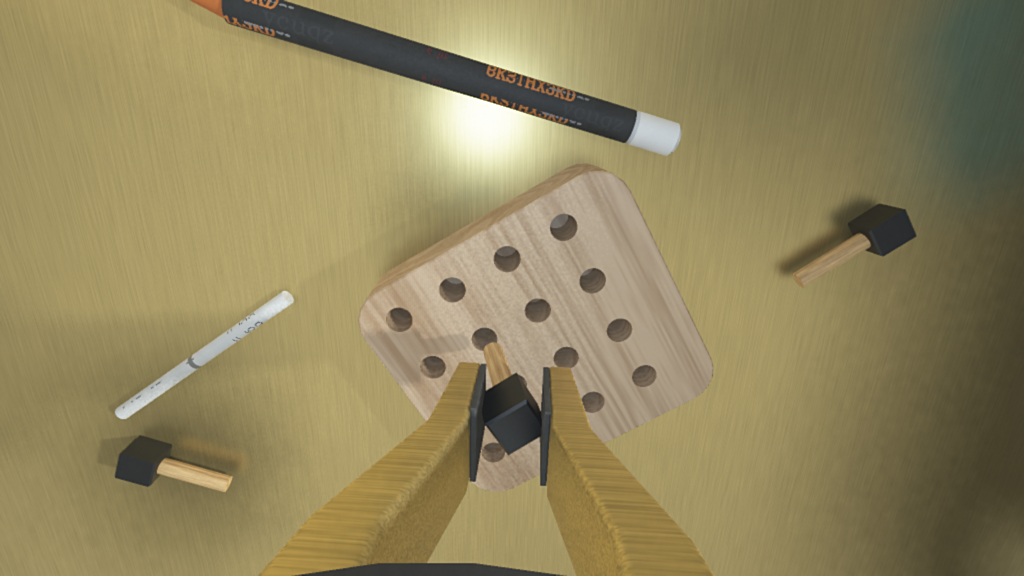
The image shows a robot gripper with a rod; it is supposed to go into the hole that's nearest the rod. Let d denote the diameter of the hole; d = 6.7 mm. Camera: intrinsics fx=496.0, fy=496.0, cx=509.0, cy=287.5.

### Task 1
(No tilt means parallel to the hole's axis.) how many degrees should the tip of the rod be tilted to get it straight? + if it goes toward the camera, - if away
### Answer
-2°
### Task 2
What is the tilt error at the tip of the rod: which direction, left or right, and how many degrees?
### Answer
Left, 8°
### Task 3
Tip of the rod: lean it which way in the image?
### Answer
Right
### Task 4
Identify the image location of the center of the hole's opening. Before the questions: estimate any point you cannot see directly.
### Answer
(484, 339)
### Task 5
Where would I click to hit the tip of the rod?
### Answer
(493, 351)
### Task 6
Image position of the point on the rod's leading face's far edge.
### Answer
(493, 359)
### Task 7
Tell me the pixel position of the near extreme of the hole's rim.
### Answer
(484, 327)
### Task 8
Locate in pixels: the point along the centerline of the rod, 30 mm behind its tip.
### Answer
(517, 427)
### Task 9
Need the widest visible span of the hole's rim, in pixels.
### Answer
26 px
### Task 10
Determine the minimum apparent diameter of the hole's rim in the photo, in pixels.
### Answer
23 px
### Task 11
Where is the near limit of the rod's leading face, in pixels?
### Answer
(493, 342)
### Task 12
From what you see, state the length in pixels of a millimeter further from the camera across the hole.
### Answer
3.6
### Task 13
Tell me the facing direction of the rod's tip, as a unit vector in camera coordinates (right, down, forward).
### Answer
[-0.18, -0.36, 0.91]
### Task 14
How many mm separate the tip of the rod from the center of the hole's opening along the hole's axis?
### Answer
7.1 mm
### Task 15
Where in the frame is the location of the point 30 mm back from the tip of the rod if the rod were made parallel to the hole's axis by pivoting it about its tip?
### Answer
(494, 423)
